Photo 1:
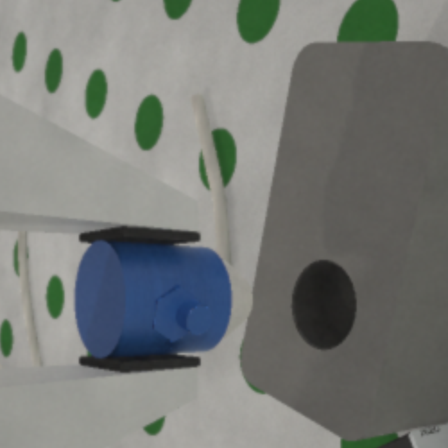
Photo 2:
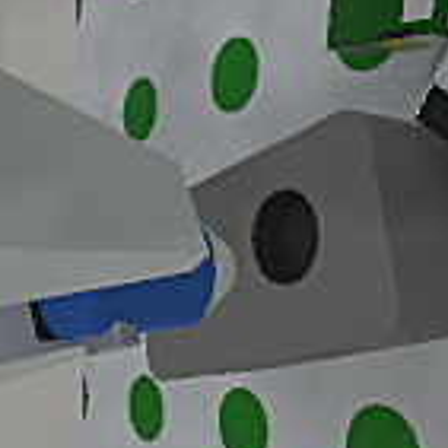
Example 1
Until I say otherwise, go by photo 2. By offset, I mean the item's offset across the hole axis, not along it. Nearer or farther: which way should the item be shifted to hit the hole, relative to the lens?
Farther
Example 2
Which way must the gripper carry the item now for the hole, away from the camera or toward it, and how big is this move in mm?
Away from the camera, 2.4 mm.
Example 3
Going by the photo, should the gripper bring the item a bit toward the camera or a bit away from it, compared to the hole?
A bit away from the camera, 2.4 mm.
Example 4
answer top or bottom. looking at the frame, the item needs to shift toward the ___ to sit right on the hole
top
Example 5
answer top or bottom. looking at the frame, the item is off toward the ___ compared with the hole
bottom
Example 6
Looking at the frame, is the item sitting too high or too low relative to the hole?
Too low
